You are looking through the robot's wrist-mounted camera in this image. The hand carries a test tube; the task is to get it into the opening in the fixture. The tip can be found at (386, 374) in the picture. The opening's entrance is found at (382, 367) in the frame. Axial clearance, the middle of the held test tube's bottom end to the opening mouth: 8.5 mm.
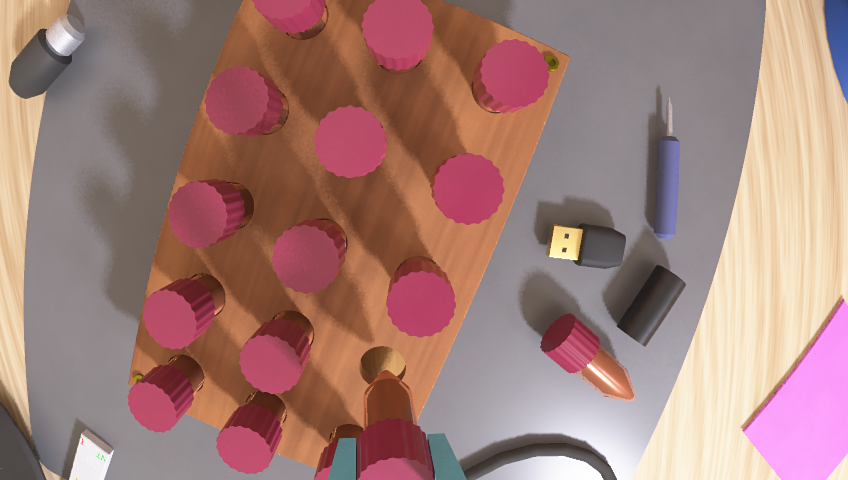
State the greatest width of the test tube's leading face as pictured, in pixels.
12 px
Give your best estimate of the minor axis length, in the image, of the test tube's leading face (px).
9 px
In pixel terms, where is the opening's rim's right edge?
(405, 370)
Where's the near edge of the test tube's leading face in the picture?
(386, 370)
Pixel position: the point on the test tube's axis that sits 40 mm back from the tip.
(393, 459)
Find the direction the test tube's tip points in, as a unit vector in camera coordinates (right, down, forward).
[-0.09, -0.29, 0.95]
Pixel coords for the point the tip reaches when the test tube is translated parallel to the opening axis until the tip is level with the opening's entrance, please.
(387, 364)
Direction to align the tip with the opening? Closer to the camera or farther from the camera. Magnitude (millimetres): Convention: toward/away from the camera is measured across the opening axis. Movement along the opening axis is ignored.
Farther, 1 mm
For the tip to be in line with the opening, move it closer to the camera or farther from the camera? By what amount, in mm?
Farther, 1 mm
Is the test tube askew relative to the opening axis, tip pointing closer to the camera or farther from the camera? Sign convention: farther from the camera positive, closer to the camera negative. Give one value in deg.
-8
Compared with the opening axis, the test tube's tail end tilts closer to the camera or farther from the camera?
Farther
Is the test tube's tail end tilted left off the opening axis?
No
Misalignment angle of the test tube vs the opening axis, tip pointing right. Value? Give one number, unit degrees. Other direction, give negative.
-6
